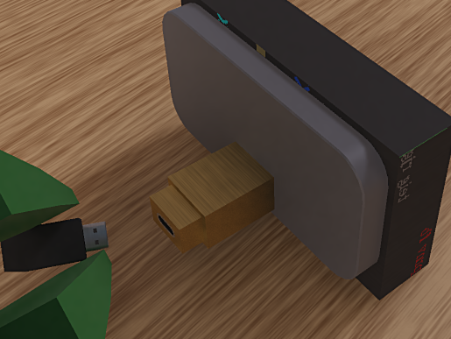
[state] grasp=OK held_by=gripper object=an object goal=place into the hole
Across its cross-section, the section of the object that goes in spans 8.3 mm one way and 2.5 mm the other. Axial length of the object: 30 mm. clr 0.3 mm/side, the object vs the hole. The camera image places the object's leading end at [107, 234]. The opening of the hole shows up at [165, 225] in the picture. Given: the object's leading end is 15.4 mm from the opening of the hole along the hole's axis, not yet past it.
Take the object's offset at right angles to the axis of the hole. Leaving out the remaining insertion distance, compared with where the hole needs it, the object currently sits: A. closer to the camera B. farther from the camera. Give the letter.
B

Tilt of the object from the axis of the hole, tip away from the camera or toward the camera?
toward

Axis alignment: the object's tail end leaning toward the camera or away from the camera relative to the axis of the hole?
away

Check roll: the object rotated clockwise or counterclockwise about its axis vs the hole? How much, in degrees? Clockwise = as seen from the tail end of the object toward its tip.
clockwise, 41°

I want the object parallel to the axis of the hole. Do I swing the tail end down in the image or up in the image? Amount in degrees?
down, 19°
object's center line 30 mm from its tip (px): [3, 253]
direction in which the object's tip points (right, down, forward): [0.95, -0.14, 0.28]
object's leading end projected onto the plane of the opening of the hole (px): [151, 210]
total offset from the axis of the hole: 9.4 mm
